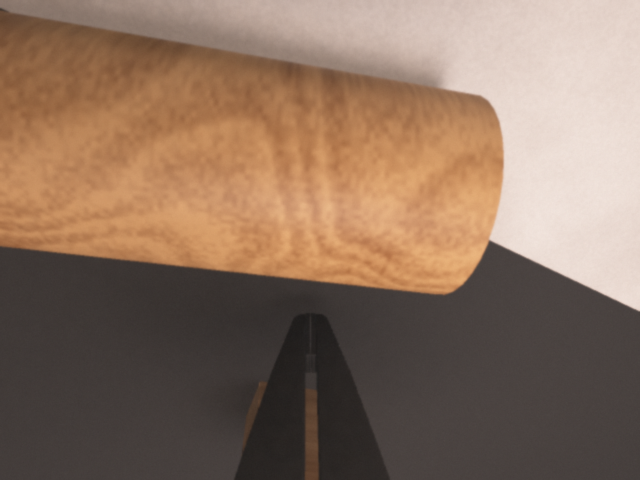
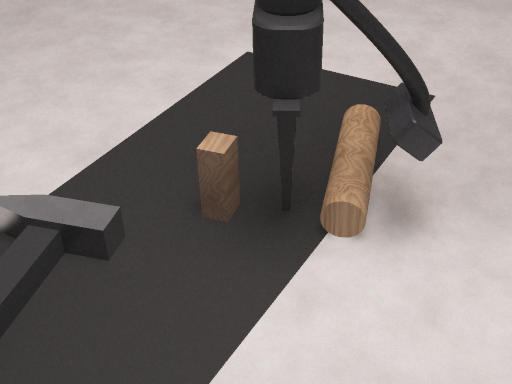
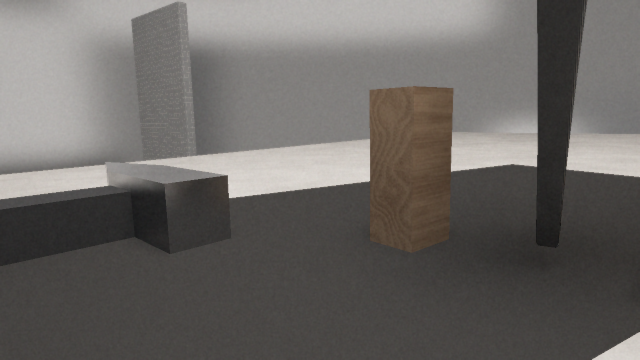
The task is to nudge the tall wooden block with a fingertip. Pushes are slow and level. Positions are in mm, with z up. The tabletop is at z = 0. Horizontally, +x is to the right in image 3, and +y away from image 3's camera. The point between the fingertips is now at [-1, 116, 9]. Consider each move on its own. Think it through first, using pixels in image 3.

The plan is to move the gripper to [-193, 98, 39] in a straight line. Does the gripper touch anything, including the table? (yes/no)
Path of the gripper's tip: [547, 244] to [1, 183]
Height above the table: 9 mm to 39 mm
Nothing is in the way.
Answer: no

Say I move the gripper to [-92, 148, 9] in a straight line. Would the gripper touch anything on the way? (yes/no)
Path of the gripper's tip: [547, 244] to [311, 226]
Height above the table: 9 mm to 9 mm
After 42 mm, a finger hits the tall wooden block at [439, 87].
Answer: yes
